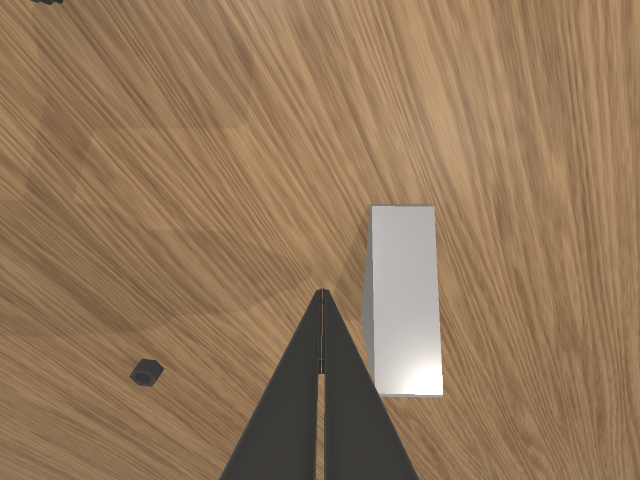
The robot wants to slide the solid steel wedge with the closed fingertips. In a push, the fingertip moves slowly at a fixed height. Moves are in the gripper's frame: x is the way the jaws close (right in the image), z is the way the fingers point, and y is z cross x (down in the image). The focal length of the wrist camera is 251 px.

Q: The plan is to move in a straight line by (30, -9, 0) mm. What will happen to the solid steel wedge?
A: It slides, and turns clockwise by about 20° (seen from above).
